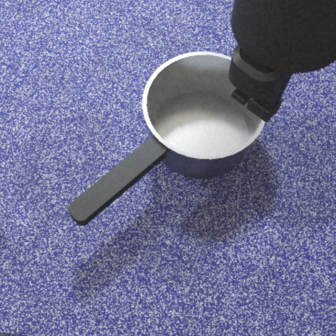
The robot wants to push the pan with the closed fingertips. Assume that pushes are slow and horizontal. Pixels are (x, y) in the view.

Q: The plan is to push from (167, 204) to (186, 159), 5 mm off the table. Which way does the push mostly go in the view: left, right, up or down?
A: up

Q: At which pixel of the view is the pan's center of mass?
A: (197, 126)

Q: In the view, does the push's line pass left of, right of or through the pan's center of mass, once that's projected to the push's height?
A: Through it

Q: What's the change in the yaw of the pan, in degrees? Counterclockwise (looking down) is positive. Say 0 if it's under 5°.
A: 0
